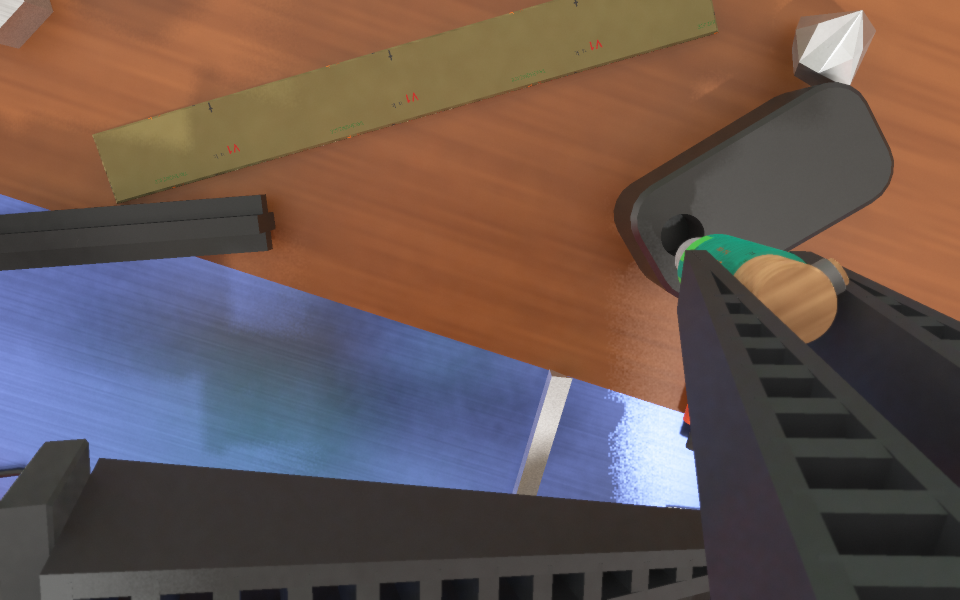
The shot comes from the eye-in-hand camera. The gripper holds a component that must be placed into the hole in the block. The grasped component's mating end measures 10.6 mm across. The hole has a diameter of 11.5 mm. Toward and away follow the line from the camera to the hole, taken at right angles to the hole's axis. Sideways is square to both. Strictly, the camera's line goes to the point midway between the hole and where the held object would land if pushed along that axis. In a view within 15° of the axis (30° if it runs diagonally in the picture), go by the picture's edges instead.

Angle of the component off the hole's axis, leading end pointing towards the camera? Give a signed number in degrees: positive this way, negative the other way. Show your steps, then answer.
If it were straight, the component would be seen about 18° from end-on
It's seen about 15° from end-on
Its tail end leans 18 - 15 = 3° towards the camera, so its leading end points away from the camera
Answer: -3
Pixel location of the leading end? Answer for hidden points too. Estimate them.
[696, 259]
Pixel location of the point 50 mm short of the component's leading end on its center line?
[764, 291]
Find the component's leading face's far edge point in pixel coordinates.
[716, 266]
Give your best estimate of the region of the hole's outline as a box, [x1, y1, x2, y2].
[660, 213, 704, 257]
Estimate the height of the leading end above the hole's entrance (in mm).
17.2 mm
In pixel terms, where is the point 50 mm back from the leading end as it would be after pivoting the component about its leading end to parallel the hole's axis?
[780, 295]
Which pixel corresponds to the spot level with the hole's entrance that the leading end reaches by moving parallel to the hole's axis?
[678, 251]
